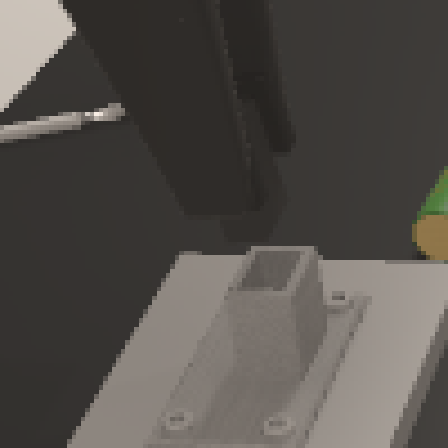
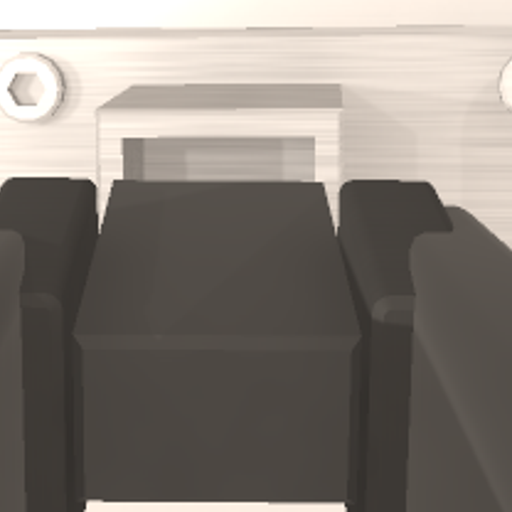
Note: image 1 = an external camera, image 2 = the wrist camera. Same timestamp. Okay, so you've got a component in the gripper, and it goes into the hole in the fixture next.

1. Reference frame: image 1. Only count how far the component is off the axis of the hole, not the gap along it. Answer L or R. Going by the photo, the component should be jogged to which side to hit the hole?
R
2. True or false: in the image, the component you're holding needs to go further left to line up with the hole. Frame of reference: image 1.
False
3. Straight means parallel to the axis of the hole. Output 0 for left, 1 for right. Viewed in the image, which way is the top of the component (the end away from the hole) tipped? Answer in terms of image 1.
0
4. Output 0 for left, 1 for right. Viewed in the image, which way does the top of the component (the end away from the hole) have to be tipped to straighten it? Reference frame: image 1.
1
